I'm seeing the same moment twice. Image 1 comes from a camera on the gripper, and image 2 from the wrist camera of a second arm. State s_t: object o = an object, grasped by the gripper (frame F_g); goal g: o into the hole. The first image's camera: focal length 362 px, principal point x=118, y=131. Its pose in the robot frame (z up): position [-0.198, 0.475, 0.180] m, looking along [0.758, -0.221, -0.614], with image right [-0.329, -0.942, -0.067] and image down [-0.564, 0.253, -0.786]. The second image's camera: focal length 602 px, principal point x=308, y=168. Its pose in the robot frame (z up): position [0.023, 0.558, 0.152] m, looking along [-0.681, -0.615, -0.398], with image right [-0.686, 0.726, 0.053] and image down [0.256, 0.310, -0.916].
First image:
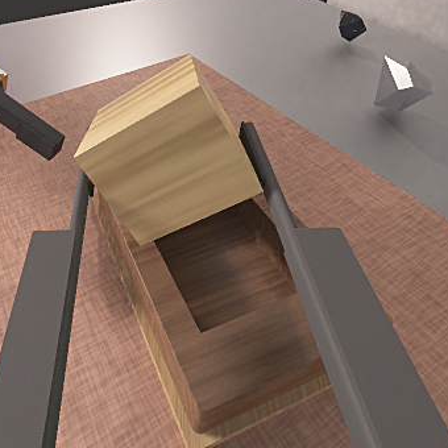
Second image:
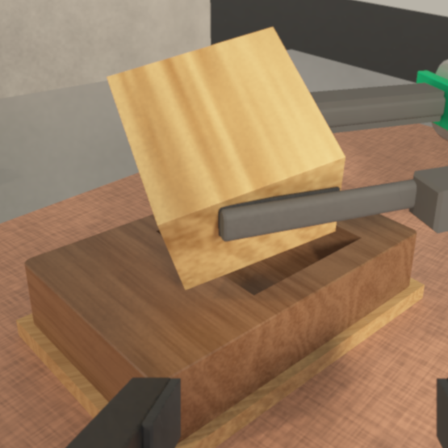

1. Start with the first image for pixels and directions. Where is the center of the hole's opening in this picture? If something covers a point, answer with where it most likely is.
x=225, y=248
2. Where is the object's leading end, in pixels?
x=194, y=185
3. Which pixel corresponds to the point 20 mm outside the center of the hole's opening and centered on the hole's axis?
x=230, y=220
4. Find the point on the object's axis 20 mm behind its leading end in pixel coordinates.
x=171, y=150
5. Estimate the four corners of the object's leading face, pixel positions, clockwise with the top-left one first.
x=147, y=180, x=238, y=134, x=263, y=192, x=140, y=246
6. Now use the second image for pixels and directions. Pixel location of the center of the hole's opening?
x=259, y=234
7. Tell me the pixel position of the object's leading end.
x=234, y=195
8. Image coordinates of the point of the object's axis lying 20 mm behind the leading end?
x=229, y=165
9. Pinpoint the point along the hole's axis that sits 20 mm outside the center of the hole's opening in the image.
x=260, y=188
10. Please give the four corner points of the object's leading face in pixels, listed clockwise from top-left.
x=140, y=161, x=276, y=115, x=335, y=231, x=185, y=290
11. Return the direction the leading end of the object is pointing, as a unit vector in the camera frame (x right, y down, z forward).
[-0.02, 0.52, 0.85]
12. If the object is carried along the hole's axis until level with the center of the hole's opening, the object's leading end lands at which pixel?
x=234, y=259
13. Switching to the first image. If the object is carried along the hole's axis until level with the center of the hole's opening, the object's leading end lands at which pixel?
x=191, y=221
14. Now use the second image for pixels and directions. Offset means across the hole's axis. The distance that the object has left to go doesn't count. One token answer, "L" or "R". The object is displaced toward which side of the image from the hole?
L
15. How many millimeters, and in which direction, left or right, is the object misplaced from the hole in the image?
9.3 mm, left
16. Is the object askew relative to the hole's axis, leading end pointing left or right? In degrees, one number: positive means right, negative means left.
4
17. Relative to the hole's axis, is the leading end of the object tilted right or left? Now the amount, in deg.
4° right
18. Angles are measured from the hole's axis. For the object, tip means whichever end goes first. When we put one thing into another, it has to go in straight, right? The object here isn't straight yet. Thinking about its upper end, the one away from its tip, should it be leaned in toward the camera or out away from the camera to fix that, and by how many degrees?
Out away from the camera, 35 degrees.
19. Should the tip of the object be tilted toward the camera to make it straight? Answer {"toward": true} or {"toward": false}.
{"toward": true}
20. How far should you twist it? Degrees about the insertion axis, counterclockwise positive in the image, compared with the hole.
+21
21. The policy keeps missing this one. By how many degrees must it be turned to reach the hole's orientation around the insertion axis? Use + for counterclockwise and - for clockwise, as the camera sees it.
21°
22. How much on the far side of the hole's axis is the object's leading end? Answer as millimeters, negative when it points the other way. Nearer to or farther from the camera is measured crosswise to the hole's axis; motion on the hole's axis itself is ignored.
-18.1
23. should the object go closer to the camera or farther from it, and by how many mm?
farther from the camera, 18.1 mm
